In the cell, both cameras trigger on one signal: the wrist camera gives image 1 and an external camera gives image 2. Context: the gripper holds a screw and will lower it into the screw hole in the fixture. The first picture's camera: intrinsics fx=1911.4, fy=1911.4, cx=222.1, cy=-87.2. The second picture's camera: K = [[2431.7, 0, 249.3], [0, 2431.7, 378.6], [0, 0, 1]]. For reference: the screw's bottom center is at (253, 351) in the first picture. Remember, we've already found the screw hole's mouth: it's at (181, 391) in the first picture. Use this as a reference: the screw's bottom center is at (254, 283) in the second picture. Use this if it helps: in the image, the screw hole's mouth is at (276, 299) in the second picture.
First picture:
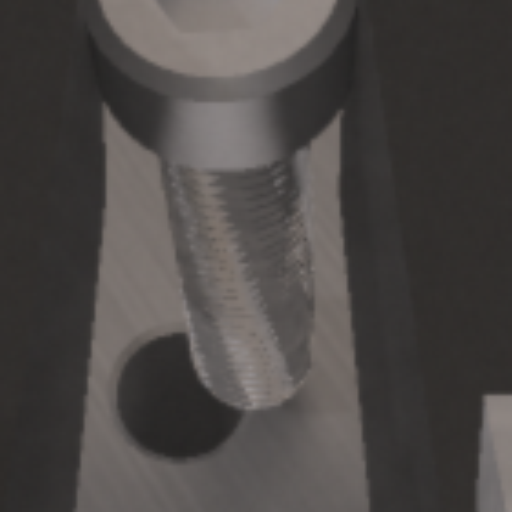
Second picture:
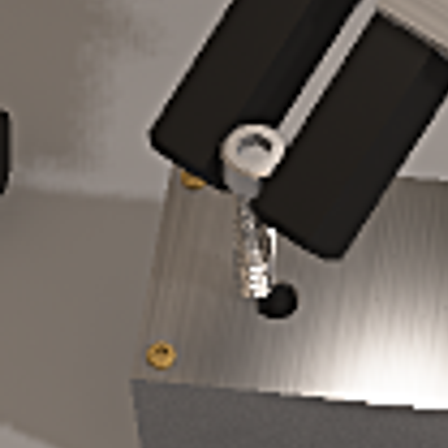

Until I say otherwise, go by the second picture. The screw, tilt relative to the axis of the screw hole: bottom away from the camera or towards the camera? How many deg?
1 degree away
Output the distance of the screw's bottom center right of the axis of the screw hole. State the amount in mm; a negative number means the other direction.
-4
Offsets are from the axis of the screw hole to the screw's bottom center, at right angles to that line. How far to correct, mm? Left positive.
-4 mm
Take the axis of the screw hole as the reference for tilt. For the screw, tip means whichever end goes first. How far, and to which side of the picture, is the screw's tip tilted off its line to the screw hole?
2° to the left
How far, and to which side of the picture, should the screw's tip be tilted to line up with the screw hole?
2° to the right
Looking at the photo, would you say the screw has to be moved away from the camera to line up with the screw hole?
No
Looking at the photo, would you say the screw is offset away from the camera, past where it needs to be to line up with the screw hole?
Yes
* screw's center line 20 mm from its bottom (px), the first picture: (241, 217)
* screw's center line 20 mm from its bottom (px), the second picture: (254, 226)
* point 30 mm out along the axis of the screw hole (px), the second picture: (271, 212)
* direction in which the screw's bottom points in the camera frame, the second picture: [0.00, 0.52, 0.86]
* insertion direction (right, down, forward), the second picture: [0.04, 0.53, 0.84]
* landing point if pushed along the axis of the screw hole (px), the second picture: (254, 292)
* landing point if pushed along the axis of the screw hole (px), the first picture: (252, 370)
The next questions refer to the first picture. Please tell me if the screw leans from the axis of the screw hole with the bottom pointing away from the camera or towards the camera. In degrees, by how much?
1 degree away
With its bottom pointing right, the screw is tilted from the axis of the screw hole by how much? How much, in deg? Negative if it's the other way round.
3
